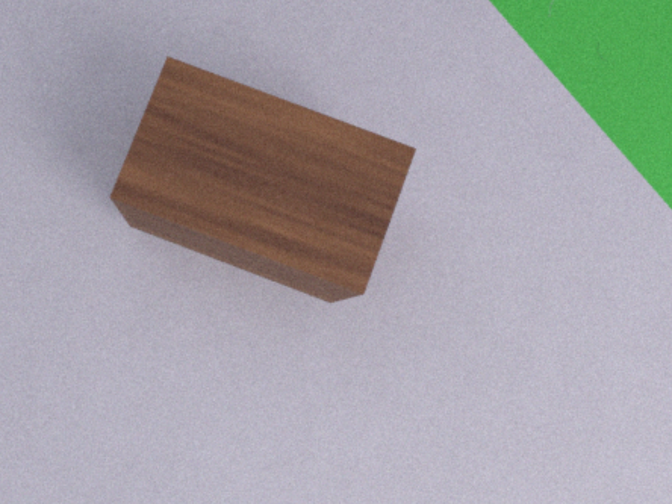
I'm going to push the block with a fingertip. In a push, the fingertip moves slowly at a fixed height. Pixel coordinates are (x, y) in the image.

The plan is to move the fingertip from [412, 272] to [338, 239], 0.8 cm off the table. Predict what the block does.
It slides along with almost no turn.
